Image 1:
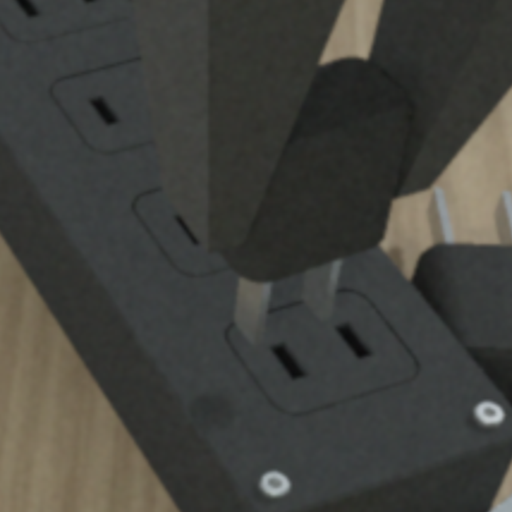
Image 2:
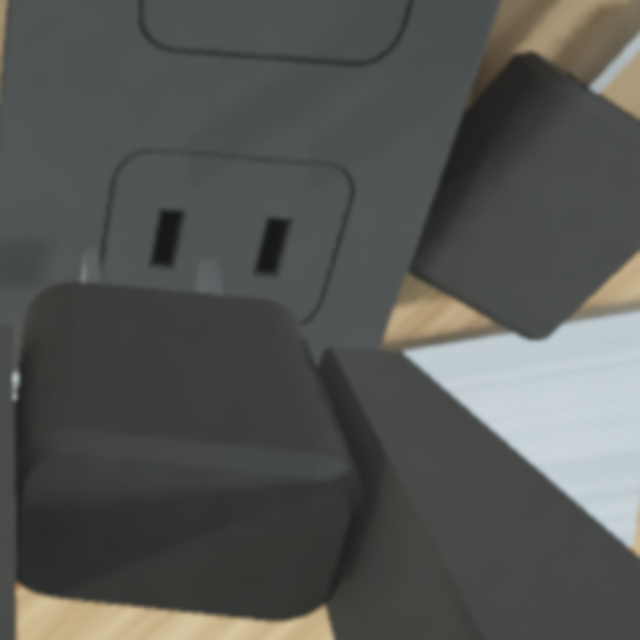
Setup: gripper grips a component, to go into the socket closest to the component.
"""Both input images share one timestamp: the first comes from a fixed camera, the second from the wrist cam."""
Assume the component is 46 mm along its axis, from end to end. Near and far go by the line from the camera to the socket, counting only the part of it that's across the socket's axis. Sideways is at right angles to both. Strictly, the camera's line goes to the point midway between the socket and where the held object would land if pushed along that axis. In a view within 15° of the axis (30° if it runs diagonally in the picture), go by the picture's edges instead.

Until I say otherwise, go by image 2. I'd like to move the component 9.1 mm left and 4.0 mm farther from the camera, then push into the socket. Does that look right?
Not yet. That move goes the wrong way. Tilt the component's back end 4.9° farther from the camera, pivoting on its tip. Move the component 9.1 mm right and 4.0 mm farther from the camera. Then push it straight in.
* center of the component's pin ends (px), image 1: [281, 322]
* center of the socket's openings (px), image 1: [321, 350]
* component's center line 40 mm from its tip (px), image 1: [312, 132]
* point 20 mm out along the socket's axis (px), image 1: [347, 268]
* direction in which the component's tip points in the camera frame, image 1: [0.07, 0.69, 0.72]
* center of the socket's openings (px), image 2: [220, 244]
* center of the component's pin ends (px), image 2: [145, 279]
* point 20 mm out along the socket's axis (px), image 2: [246, 332]
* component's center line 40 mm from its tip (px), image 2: [171, 491]
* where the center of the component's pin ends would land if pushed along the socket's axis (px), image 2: [138, 235]
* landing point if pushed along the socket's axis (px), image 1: [269, 365]

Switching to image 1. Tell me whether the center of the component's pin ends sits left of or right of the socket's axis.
left

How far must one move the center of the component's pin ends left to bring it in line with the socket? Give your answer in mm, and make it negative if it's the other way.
-7.5

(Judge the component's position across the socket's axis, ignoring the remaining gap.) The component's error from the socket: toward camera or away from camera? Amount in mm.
Toward camera, 6.5 mm.

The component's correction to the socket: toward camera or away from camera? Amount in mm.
Away from camera, 6.5 mm.
